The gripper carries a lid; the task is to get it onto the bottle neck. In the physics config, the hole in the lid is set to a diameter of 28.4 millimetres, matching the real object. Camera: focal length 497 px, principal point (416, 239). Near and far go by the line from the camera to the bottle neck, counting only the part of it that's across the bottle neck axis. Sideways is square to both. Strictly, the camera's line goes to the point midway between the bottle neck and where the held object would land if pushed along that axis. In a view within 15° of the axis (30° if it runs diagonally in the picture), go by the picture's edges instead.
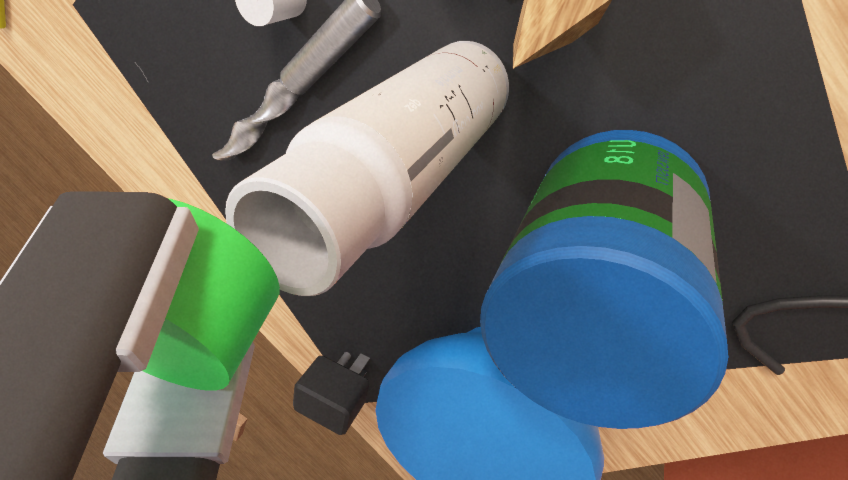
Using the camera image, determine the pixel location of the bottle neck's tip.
(279, 241)
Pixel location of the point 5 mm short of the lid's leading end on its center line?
(186, 278)
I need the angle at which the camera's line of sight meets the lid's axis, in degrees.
64 deg
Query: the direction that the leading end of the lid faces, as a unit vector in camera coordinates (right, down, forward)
[0.29, -0.73, 0.63]
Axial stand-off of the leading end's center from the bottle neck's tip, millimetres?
12.1 mm
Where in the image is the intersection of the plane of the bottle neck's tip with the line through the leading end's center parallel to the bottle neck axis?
(245, 226)
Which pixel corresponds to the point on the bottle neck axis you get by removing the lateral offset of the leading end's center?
(238, 275)
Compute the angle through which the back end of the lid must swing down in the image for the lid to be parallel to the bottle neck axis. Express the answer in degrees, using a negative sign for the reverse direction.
-16
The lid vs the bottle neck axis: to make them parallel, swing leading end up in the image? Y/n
no
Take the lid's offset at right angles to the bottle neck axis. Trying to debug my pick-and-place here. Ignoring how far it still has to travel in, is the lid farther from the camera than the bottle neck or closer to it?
Farther
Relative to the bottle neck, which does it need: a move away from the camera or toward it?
toward
